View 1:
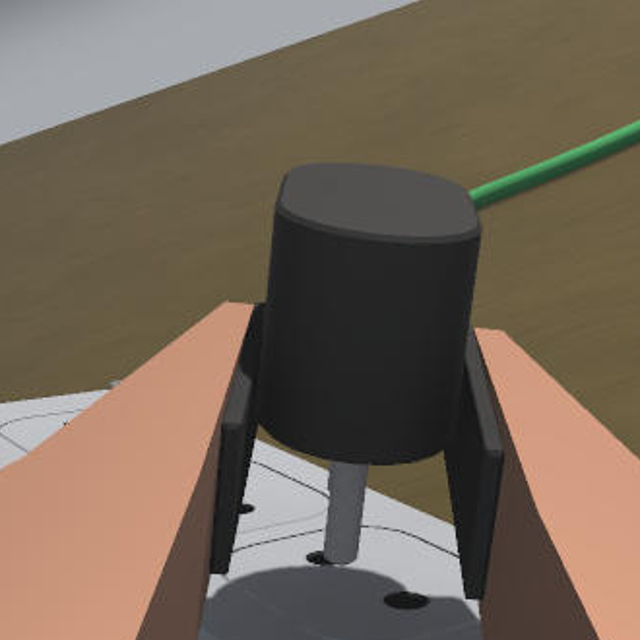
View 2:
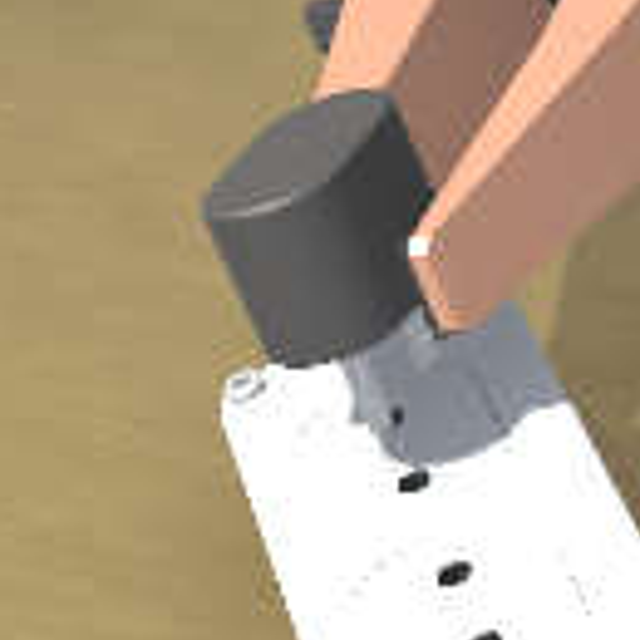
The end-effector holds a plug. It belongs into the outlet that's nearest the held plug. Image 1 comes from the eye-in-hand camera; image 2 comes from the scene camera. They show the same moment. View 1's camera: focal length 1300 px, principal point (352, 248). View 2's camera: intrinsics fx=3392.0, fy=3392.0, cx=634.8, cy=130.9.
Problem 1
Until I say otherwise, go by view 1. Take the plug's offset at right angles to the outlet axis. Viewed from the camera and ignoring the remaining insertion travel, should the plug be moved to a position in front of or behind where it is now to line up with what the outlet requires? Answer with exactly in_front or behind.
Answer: behind
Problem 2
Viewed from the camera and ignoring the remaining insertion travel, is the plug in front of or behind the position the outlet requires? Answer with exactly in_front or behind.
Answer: in_front
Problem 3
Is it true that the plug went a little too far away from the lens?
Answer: No
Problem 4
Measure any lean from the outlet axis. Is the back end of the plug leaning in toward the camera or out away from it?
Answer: toward
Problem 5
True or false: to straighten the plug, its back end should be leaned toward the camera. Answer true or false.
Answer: false
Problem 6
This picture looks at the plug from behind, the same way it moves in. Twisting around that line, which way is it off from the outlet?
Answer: Clockwise.
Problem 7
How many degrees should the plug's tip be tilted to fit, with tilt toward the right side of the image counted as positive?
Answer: 5.9°
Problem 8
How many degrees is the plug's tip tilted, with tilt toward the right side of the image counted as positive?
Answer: -5.9°
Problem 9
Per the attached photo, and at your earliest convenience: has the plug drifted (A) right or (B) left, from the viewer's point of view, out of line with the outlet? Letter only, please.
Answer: B
